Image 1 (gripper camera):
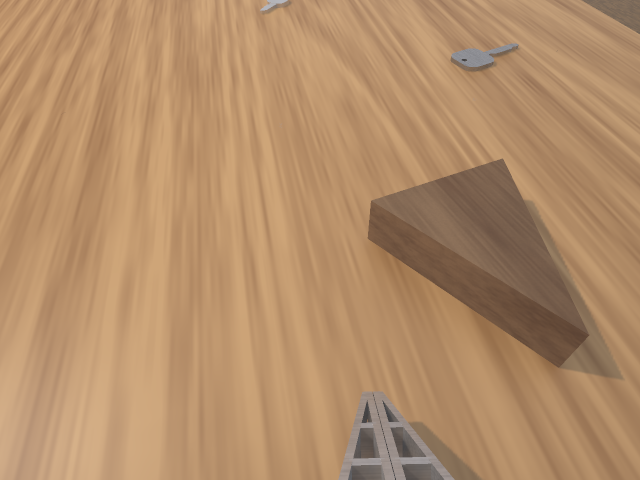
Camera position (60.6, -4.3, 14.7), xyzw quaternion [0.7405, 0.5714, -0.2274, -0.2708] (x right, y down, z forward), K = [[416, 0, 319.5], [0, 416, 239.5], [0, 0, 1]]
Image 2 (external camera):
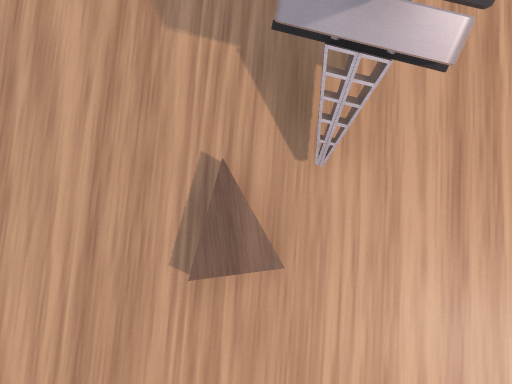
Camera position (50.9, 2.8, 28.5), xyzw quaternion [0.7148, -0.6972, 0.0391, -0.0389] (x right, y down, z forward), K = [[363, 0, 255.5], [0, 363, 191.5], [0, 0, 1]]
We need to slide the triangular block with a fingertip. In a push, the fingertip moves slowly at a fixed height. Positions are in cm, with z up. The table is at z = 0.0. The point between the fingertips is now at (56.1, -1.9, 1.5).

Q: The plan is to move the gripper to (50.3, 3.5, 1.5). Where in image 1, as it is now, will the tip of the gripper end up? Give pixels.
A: (449, 233)

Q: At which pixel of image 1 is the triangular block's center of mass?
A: (471, 239)

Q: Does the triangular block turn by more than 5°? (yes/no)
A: yes
